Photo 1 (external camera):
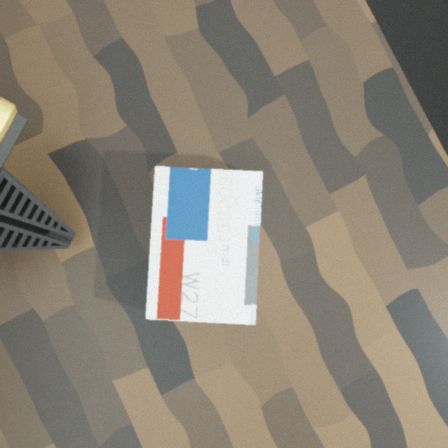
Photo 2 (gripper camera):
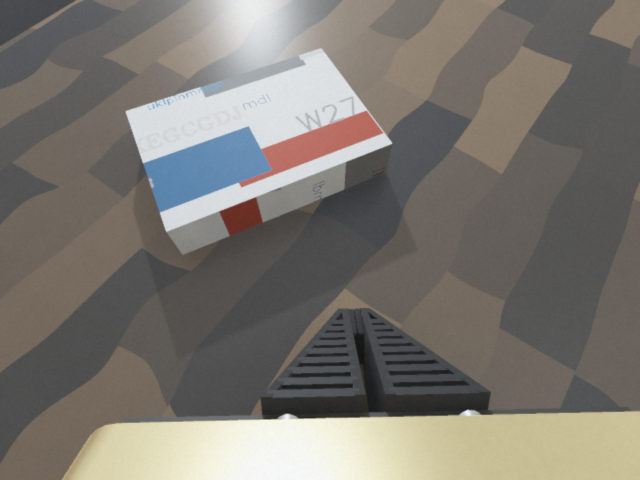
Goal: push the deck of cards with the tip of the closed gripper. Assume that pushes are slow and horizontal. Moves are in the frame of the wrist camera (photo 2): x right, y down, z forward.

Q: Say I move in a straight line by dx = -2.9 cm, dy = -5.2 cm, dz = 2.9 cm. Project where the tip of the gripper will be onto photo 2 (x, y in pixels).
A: (274, 177)

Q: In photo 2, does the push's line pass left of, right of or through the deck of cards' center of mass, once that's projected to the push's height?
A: Through it

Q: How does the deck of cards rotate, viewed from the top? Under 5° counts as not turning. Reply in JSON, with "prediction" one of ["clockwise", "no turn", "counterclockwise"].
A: {"prediction": "no turn"}
